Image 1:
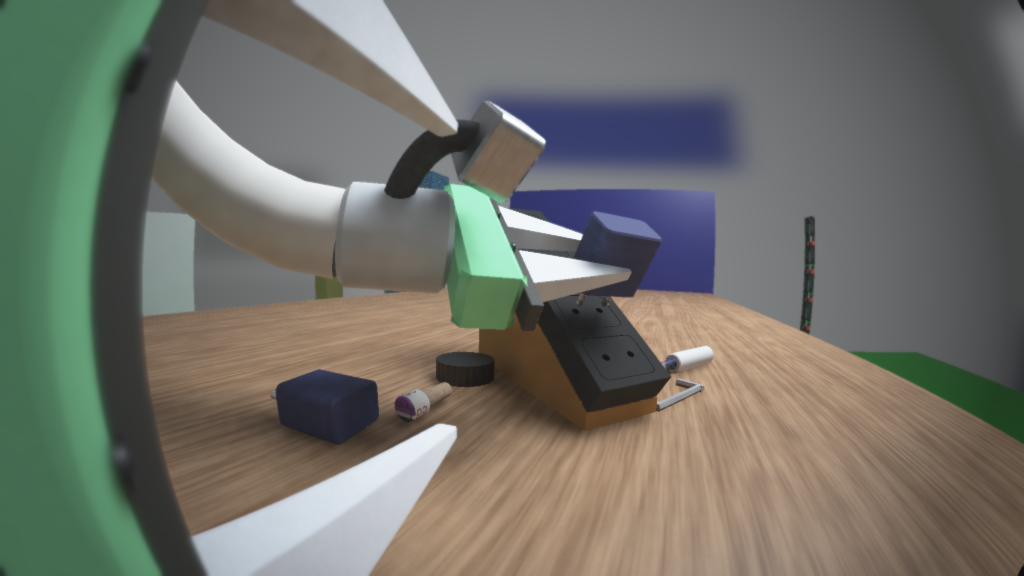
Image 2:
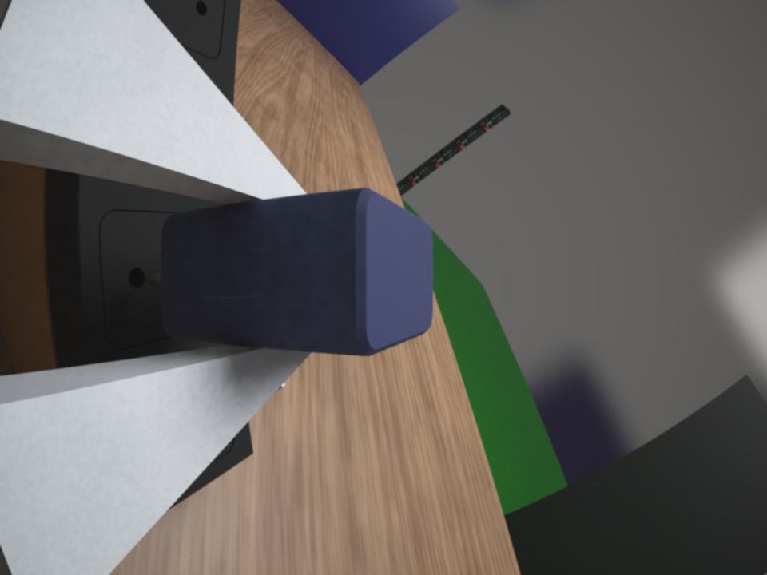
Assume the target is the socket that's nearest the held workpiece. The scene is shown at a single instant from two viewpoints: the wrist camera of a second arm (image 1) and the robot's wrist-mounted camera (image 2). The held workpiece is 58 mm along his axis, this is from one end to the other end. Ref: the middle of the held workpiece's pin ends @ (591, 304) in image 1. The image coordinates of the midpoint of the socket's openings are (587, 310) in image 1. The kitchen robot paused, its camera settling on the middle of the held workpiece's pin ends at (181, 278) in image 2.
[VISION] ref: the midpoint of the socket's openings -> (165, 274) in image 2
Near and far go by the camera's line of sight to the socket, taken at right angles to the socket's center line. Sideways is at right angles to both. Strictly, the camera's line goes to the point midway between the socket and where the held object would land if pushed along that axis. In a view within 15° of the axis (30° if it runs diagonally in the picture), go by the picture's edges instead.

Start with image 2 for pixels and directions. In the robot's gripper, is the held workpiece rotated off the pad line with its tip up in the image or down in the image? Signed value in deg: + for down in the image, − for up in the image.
0
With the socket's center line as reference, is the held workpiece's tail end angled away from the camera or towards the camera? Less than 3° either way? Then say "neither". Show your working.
Tip at (181, 278)
50 mm back along its center line: (368, 275)
If it were straight, that would be at (368, 275)
The difference has a component of 0.0 px towards the camera
At about 2.06 px/mm, that's 0.0 / 2.06 = 0.0 mm
Its tail end leans asin(0.0 / 50) = 0° that way
=> neither
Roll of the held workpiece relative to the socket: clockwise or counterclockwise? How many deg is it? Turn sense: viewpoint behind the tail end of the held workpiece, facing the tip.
clockwise, 6°
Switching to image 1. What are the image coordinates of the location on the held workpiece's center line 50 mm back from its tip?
(622, 236)
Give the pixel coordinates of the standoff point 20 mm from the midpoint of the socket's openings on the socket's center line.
(599, 286)
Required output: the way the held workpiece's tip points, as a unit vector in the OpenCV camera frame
[-0.25, 0.79, 0.56]
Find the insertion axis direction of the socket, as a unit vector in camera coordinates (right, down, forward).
[-0.25, 0.79, 0.56]
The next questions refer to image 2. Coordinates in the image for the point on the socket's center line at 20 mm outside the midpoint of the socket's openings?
(221, 273)
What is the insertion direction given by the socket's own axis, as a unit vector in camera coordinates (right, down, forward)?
[-0.94, 0.00, 0.35]
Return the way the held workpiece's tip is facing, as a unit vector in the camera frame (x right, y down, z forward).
[-0.94, 0.00, 0.35]
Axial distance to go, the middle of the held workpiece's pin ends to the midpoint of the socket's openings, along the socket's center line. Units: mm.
6.1 mm
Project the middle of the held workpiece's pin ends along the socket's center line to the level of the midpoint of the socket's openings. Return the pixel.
(165, 278)
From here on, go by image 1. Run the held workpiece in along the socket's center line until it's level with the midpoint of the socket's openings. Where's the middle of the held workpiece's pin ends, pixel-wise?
(588, 311)
